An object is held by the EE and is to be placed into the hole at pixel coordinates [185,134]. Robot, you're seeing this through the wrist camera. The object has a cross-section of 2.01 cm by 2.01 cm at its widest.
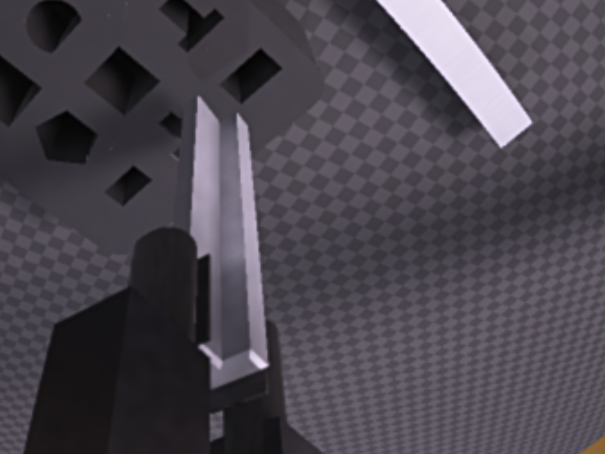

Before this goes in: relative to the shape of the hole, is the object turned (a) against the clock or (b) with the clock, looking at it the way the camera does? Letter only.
b

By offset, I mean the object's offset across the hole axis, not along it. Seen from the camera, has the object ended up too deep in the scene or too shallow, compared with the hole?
Too shallow

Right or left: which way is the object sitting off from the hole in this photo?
right

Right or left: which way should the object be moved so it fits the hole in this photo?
left

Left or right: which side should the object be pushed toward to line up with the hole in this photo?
left
